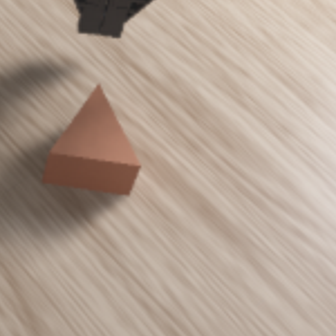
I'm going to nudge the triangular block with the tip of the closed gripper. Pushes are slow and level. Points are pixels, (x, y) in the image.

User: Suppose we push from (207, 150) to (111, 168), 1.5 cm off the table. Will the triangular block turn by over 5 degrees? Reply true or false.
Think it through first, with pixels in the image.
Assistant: In the image, it goes mostly left.
The center of mass is at (91, 148). Projected to the push's height, it's at (93, 141).
The push's line passes below the center of mass.
Pushing left, below the center of mass, turns it clockwise.
Answer: true
